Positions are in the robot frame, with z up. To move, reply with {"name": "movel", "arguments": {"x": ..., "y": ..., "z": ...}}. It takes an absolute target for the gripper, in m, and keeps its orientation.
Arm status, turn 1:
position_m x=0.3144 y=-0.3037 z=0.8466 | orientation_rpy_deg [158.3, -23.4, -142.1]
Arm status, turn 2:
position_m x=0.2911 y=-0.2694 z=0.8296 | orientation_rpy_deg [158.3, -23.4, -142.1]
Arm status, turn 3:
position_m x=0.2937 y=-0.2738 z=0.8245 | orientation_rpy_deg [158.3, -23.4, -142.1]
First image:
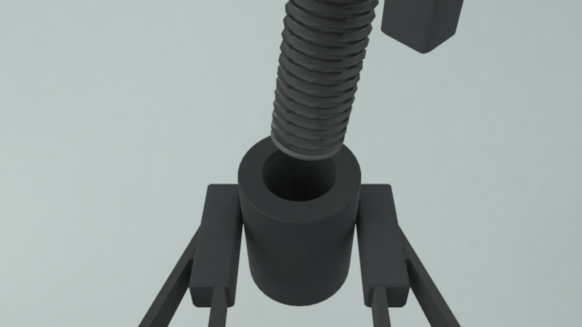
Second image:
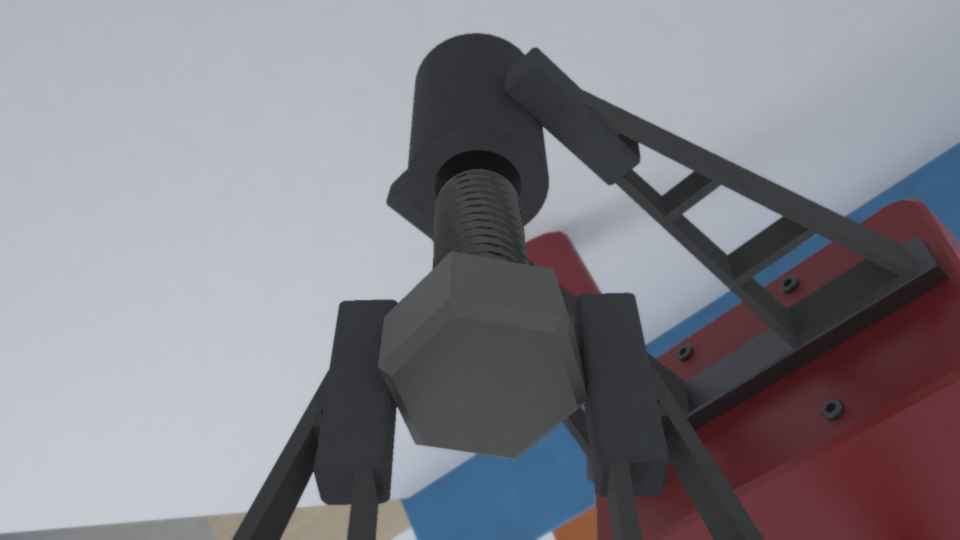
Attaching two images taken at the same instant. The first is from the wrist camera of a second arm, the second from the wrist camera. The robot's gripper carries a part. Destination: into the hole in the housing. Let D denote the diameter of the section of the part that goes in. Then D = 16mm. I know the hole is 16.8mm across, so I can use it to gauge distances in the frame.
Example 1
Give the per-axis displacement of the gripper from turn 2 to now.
x=0.0026 y=-0.0044 z=-0.0051
